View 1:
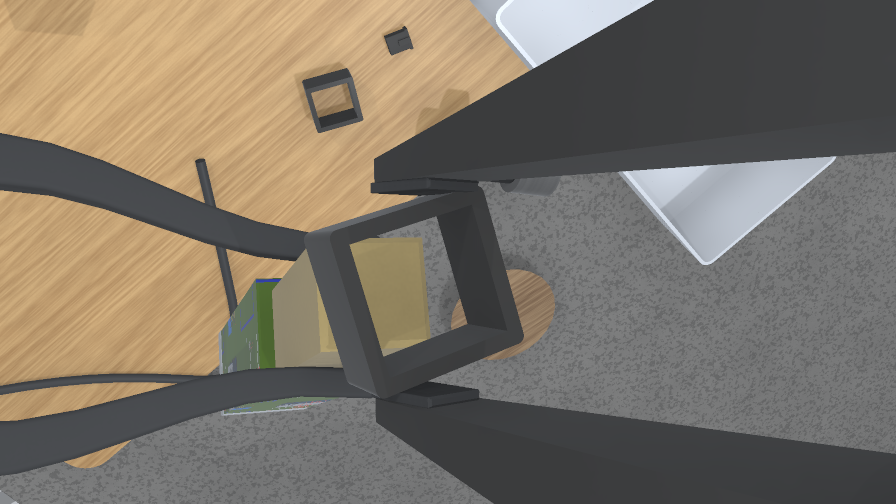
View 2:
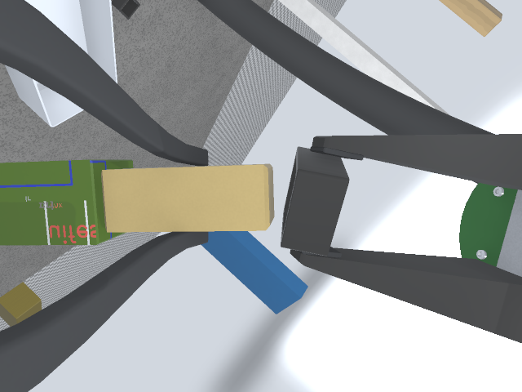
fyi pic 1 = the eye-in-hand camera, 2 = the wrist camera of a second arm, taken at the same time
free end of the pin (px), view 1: (374, 291)
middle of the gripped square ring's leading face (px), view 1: (397, 286)
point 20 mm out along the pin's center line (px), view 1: (403, 271)
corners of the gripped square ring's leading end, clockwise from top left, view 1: (301, 234), (443, 189), (484, 333), (348, 387)
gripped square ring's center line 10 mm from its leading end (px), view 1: (416, 288)
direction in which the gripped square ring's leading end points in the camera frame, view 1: [-0.41, 0.00, 0.91]
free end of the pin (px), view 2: (271, 194)
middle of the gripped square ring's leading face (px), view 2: (289, 194)
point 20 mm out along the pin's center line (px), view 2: (326, 193)
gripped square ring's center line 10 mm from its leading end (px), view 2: (315, 199)
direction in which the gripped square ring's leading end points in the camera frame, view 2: [-0.98, -0.19, 0.02]
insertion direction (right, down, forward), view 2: [-0.99, 0.02, 0.12]
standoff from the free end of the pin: 0.006 m
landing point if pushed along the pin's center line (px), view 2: (272, 194)
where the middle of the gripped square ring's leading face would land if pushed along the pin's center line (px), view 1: (388, 292)
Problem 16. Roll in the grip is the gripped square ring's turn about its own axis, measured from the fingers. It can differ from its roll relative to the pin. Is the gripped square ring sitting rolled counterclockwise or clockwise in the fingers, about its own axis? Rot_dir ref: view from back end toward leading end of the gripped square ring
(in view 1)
counterclockwise
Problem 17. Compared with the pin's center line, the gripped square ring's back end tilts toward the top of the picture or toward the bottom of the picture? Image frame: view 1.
down
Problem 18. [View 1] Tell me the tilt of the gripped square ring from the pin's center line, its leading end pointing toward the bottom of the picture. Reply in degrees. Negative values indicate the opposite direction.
-12.3
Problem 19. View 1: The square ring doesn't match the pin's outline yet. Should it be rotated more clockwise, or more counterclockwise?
It should be rotated more clockwise.
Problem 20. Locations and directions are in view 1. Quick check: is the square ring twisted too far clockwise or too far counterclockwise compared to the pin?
counterclockwise
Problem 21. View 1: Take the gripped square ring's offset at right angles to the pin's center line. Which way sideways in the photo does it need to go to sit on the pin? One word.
left
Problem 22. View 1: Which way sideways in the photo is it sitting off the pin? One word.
right
